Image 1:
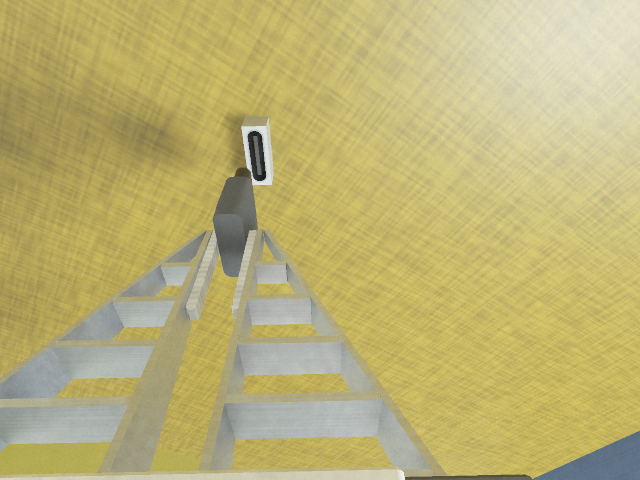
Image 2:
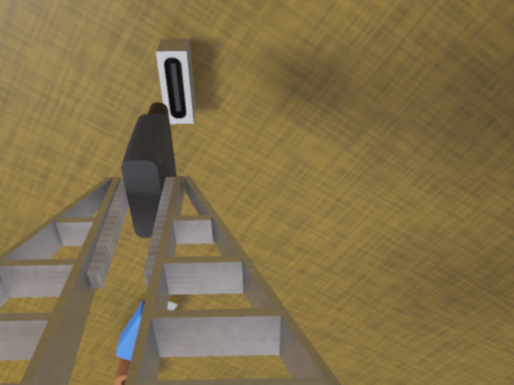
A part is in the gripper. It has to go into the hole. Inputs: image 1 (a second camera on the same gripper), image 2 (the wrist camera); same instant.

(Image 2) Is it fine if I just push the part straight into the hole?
Yes. It's lined up and straight, so guide it straight in.
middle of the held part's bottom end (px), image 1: (246, 195)
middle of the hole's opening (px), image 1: (257, 157)
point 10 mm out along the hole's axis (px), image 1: (253, 168)
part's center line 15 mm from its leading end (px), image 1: (239, 221)
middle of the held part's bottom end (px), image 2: (162, 136)
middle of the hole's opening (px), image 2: (175, 89)
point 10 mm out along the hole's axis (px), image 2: (171, 104)
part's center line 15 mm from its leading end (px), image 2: (154, 169)
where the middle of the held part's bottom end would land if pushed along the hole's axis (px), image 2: (175, 89)
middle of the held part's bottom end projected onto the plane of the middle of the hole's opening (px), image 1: (257, 157)
